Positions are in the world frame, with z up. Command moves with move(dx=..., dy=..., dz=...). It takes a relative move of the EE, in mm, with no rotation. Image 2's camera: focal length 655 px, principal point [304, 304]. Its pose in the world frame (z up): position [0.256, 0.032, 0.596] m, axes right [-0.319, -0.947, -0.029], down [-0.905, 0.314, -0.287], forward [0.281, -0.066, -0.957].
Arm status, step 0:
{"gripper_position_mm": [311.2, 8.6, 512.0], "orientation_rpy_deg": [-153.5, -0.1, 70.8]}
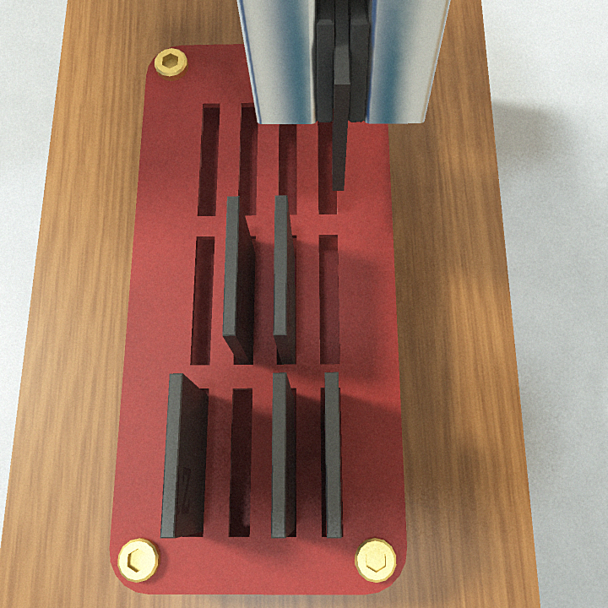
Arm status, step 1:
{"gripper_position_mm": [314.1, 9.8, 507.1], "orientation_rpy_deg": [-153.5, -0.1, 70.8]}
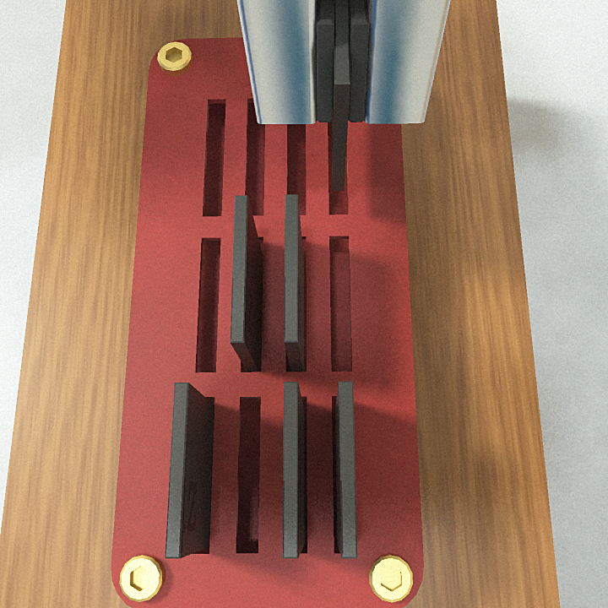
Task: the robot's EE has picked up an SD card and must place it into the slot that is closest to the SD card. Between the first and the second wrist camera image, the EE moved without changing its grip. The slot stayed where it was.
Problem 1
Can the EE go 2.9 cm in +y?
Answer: move(dx=0.0, dy=29.0, dz=0.0)
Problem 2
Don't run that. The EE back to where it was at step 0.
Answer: move(dx=-2.9, dy=-1.2, dz=4.9)
